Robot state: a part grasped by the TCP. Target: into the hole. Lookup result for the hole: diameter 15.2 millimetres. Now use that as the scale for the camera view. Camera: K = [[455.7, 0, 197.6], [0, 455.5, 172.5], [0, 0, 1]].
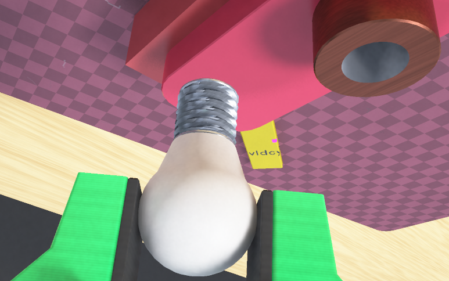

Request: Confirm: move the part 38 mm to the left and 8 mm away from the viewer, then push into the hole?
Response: Not yet. That move goes the wrong way. Move the part 38 mm to the right and 8 mm away from the viewer. Then slide it straight in.
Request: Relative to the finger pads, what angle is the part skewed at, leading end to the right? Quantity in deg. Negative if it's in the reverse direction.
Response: 0
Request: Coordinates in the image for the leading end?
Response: (208, 95)
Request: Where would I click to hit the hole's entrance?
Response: (374, 63)
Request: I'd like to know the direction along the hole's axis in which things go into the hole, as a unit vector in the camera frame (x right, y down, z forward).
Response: [0.08, -0.90, 0.43]
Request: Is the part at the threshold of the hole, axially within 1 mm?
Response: No
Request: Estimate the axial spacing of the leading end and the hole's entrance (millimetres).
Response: 13
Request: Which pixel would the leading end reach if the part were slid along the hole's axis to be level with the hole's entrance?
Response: (212, 49)
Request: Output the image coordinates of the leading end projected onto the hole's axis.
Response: (379, 109)
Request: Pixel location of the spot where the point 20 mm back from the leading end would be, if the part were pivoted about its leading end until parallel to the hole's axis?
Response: (201, 174)
